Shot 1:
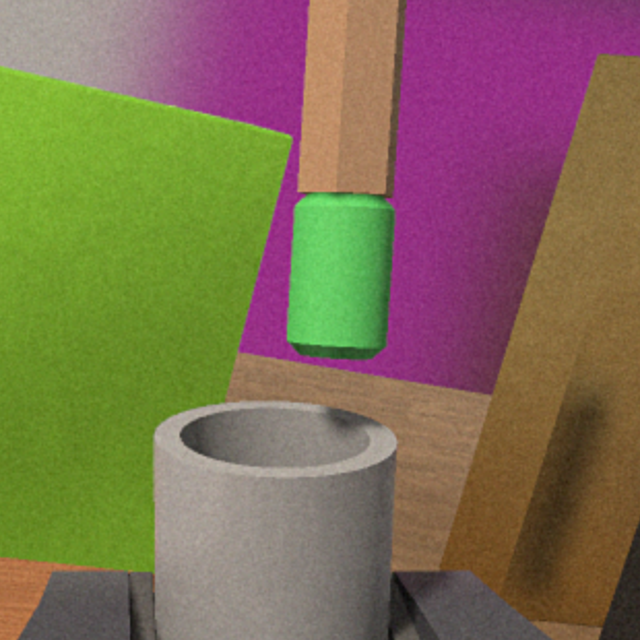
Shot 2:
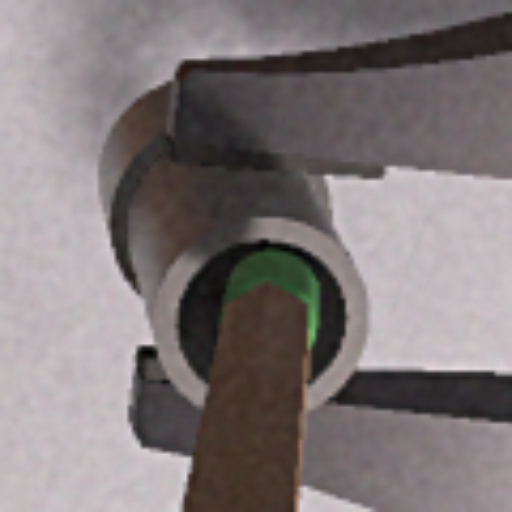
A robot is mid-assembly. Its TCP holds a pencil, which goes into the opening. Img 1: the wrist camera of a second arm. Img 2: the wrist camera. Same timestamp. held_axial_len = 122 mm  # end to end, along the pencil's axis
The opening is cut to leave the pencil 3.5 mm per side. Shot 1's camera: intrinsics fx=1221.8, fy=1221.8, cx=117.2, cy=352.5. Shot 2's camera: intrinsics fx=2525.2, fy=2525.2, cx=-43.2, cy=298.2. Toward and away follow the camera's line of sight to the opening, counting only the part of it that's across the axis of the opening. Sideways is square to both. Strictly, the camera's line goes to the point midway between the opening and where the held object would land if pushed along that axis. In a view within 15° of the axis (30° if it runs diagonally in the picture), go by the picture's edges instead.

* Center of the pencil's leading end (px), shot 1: (335, 356)
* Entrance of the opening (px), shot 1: (274, 435)
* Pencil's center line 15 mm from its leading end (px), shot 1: (348, 157)
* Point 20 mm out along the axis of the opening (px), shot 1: (279, 174)
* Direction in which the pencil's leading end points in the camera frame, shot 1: [-0.05, 1.00, 0.08]
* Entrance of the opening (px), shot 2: (261, 321)
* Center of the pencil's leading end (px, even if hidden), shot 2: (272, 292)
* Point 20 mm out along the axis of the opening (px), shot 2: (295, 404)
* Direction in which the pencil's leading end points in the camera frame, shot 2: [0.15, -0.23, 0.96]
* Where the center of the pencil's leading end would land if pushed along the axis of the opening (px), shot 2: (263, 269)
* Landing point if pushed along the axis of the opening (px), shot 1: (332, 432)

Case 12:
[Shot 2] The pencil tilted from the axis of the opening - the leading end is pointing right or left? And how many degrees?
Right, 7°

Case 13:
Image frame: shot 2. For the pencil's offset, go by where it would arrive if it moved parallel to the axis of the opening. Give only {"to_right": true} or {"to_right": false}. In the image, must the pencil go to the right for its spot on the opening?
{"to_right": false}

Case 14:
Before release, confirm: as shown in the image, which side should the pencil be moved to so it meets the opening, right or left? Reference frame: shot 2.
Left

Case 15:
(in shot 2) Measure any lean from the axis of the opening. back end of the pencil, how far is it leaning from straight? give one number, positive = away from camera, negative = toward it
-8°

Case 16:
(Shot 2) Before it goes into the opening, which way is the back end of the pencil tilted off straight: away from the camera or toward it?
The back end is tilted 8° toward the camera.

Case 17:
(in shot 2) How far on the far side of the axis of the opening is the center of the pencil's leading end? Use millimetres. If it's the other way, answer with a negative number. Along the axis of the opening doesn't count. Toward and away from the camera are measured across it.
-4.2
